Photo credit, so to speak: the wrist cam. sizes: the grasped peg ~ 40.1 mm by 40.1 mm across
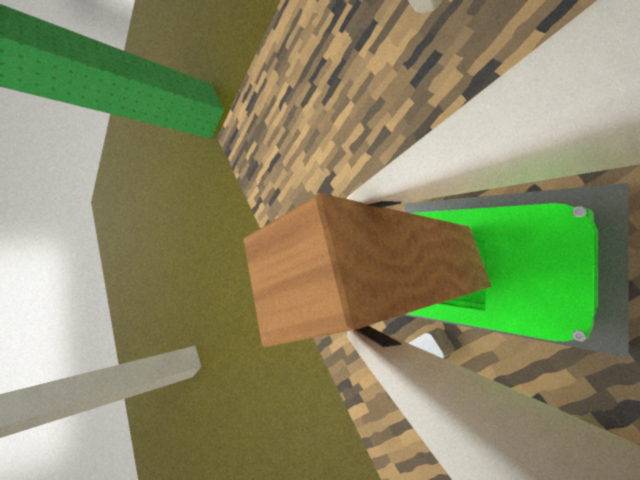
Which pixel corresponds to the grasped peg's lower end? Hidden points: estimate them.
(450, 264)
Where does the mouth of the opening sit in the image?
(449, 272)
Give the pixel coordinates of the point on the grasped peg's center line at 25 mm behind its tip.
(436, 265)
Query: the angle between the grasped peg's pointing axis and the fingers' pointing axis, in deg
61
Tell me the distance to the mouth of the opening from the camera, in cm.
23.3 cm
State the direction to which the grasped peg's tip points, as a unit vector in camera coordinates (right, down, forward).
[0.66, 0.03, 0.75]
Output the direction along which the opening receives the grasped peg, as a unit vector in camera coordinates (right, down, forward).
[0.70, 0.00, 0.71]
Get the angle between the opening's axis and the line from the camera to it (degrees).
22
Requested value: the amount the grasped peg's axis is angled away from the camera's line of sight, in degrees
19
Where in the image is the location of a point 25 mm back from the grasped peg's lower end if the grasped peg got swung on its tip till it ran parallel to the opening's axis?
(434, 266)
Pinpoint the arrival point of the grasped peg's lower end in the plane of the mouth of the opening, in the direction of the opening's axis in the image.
(452, 264)
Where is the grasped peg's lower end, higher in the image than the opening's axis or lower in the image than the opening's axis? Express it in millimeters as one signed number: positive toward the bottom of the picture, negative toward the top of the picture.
-5
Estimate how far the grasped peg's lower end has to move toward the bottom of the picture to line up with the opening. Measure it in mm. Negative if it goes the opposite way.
5
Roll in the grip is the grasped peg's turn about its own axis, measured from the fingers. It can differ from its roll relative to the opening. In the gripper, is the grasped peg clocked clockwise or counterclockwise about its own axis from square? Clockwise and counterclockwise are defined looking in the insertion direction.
Counterclockwise
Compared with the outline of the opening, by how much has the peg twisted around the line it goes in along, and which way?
Anticlockwise, 19°.
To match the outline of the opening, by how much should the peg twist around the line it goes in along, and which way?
Clockwise, 19°.
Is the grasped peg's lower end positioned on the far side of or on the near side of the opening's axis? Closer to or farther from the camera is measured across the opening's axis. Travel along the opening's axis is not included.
Near side
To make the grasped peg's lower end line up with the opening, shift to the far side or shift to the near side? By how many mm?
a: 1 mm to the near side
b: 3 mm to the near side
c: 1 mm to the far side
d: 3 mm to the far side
d
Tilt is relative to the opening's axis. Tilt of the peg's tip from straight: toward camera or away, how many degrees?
Away, 3°
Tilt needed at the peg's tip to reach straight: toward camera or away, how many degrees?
Toward, 3°
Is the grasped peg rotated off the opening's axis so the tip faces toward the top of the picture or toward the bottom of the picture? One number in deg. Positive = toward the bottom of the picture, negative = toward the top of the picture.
1
